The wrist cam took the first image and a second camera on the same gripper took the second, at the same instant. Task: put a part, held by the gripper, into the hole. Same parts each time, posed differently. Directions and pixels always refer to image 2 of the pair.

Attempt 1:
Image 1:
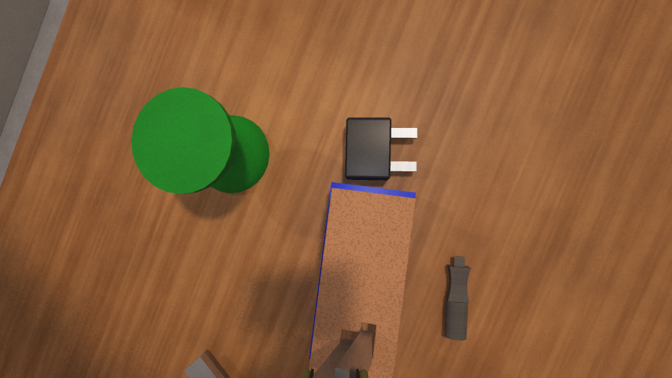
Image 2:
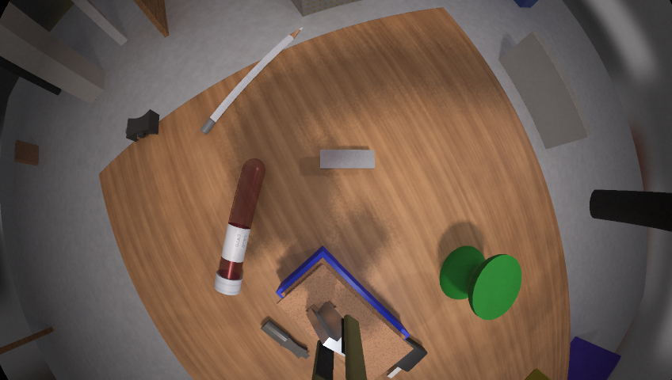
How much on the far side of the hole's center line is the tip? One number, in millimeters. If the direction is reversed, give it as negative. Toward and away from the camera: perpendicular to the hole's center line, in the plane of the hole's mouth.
-1.2
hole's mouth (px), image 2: (323, 311)
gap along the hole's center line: 2.7 mm

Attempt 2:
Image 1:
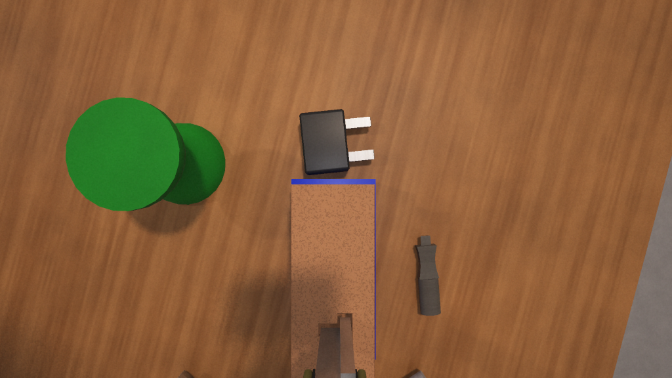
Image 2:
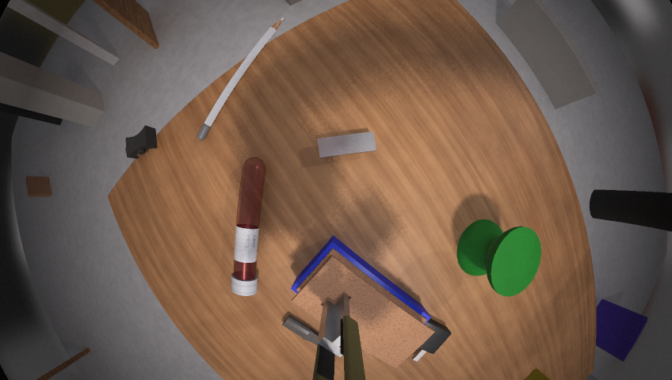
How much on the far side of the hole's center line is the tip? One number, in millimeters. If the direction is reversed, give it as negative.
0.0
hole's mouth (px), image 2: (338, 303)
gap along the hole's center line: 1.5 mm
